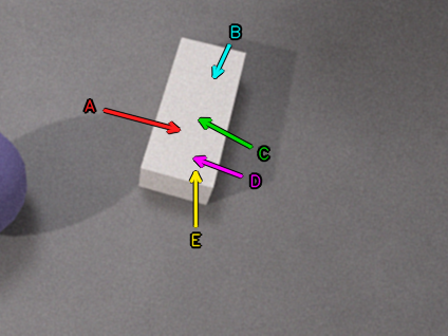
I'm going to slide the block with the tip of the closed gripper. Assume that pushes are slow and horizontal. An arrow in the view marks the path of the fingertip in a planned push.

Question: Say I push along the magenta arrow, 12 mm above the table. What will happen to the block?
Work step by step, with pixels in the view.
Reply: The push goes from (241, 176) to (195, 158).
In the view, it goes mostly left.
The center of mass is at (193, 118).
The push's line passes below the center of mass.
Pushing left, below the center of mass, turns it clockwise.
Answer: It slides, and turns clockwise by about 20° (seen from above).
